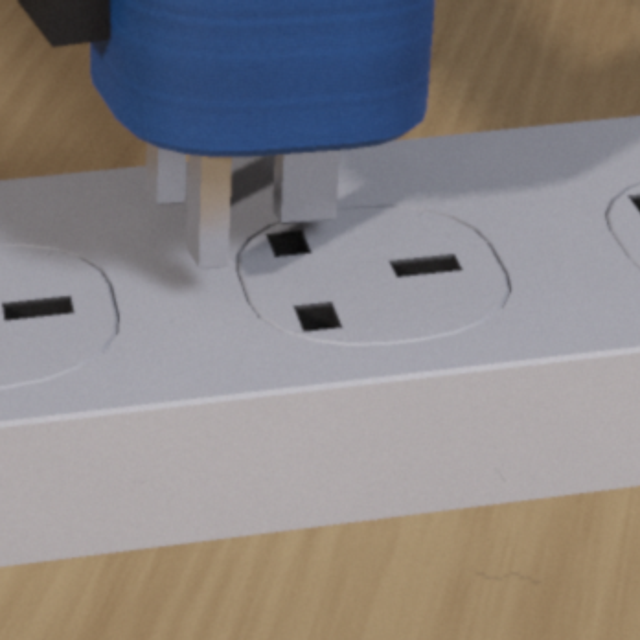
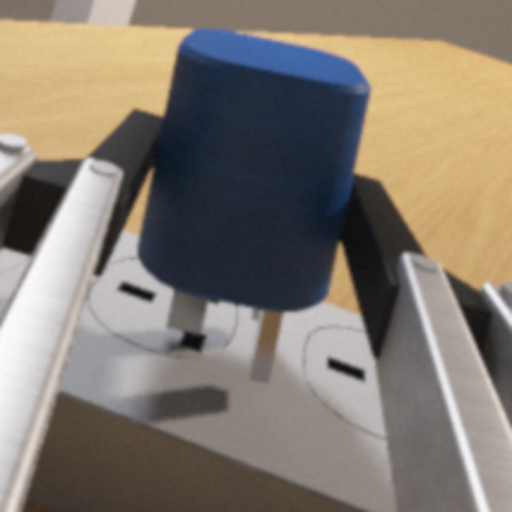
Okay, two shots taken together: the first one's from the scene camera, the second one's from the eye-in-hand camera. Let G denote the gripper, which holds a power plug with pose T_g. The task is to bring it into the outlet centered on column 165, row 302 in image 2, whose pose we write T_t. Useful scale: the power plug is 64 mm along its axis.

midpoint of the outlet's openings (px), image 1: [371, 271]
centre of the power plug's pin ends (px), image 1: [252, 222]
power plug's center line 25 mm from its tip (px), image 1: [258, 48]
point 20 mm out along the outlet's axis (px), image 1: [369, 135]
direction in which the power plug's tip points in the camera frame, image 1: [-0.05, 0.88, 0.48]
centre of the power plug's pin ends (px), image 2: [217, 334]
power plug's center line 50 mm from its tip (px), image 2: [262, 115]
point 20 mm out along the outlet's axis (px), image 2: [189, 223]
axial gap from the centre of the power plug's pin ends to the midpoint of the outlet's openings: 3.5 mm
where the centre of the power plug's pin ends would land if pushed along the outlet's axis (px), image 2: [212, 349]
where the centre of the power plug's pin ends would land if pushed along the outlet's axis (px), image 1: [253, 245]
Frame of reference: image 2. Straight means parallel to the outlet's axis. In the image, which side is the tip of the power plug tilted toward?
Right
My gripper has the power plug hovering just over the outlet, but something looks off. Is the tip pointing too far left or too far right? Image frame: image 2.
Too far right.
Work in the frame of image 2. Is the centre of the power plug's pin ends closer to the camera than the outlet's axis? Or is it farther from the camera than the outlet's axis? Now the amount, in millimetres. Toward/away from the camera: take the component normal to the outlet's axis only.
closer, 12.6 mm
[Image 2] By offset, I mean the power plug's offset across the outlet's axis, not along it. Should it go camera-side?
No.
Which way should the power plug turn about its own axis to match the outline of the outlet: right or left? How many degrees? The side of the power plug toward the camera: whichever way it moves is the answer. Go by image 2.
left, 7°
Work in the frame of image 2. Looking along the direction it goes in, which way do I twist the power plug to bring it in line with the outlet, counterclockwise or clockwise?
Twist it 7° clockwise.
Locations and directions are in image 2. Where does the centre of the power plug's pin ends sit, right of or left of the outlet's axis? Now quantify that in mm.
right, 13.5 mm
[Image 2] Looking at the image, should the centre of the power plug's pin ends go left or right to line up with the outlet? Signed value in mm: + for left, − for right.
+13.5
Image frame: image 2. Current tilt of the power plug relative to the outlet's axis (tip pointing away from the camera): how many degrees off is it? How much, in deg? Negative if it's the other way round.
+2
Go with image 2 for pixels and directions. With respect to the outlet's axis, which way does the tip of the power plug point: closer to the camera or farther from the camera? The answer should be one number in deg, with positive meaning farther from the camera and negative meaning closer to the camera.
+2
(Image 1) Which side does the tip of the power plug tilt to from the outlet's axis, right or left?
left
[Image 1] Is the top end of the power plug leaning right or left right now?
Right
